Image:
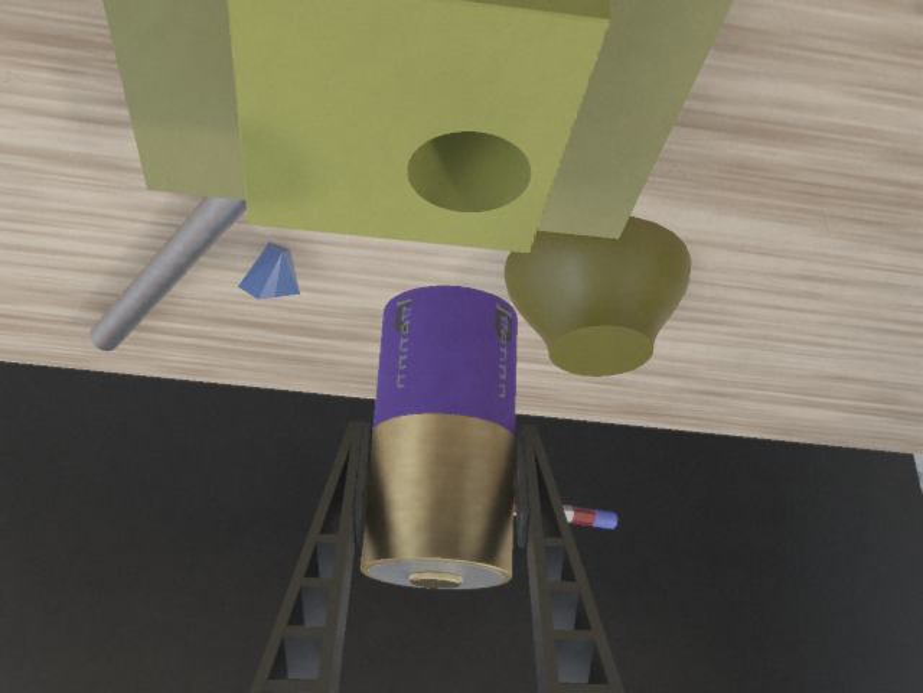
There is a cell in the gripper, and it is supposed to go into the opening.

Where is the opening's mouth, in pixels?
[469, 174]
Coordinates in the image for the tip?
[450, 315]
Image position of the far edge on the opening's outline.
[467, 212]
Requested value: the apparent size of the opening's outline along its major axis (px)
124 px
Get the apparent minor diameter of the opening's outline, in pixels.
81 px
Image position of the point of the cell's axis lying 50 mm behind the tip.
[435, 576]
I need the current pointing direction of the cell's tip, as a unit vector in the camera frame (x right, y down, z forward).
[0.05, -0.91, 0.41]
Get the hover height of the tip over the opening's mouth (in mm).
36.5 mm
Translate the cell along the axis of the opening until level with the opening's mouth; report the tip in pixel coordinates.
[455, 168]
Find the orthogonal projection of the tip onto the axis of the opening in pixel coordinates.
[465, 320]
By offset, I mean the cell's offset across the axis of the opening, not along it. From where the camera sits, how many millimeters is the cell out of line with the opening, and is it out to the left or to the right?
2.9 mm, to the left
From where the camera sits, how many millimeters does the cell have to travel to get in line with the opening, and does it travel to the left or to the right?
2.9 mm, to the right
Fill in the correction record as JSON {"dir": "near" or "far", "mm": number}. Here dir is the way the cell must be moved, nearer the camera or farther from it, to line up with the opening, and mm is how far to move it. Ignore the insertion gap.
{"dir": "far", "mm": 1.7}
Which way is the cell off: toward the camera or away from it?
Toward the camera, 1.7 mm.
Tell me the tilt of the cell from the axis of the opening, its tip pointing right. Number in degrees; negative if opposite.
1
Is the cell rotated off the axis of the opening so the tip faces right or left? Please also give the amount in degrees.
right, 1 degree
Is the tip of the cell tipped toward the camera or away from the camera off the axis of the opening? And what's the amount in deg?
toward, 5 degrees
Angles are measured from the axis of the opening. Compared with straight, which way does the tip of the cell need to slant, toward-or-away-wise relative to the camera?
Away from the camera
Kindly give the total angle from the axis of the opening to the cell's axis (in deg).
5 degrees
